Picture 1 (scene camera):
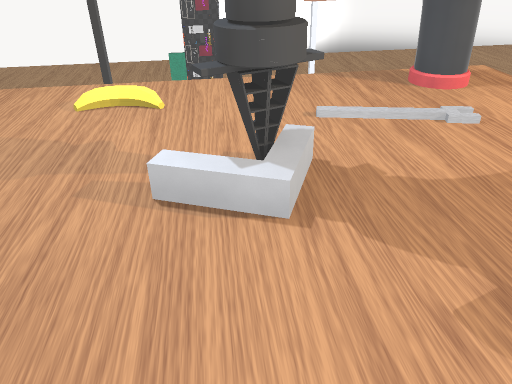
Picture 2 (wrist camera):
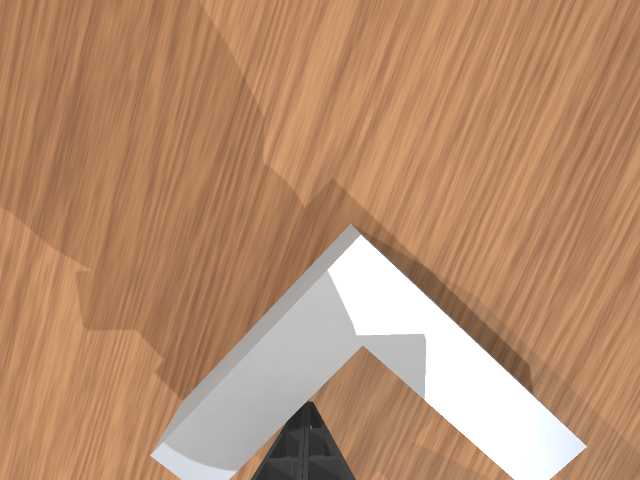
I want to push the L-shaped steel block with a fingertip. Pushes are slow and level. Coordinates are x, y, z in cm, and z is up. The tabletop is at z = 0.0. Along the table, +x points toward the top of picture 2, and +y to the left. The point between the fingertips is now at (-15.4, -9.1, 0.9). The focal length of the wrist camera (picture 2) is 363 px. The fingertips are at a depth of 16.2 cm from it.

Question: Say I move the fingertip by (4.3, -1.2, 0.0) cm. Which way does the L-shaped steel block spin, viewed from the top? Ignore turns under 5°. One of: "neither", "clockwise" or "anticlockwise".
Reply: clockwise
